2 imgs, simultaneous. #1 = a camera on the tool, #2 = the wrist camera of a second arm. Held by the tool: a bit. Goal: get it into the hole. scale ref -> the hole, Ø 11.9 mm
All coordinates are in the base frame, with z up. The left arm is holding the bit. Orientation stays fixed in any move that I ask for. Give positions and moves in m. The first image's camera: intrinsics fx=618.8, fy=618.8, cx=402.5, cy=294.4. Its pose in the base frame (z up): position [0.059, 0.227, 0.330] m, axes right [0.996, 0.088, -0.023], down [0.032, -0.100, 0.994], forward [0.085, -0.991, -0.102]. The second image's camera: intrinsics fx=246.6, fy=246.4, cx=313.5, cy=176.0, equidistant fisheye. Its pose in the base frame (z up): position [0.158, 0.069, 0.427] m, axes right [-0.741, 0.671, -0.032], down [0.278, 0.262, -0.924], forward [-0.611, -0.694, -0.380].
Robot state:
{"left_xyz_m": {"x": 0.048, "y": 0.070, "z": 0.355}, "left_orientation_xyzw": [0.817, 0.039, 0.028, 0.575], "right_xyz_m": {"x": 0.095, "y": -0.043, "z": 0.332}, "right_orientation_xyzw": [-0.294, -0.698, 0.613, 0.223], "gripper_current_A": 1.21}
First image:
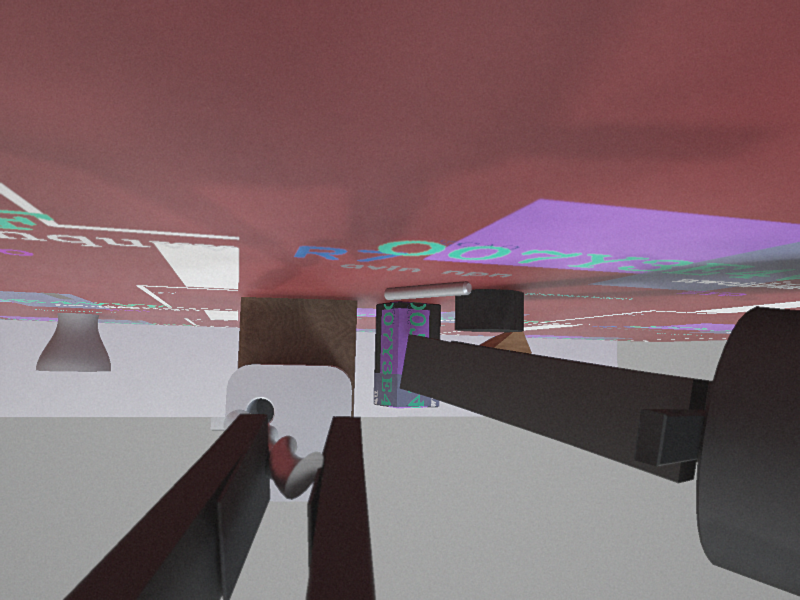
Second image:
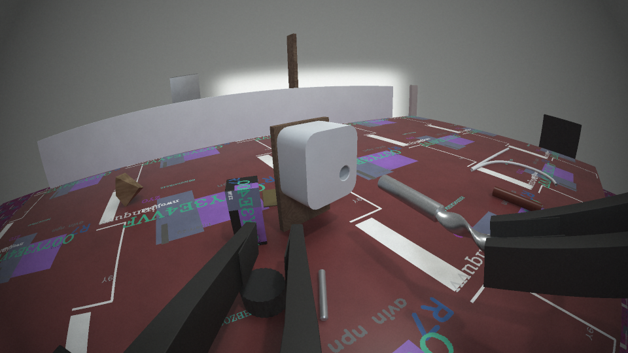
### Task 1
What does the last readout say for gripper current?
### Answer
1.21 A
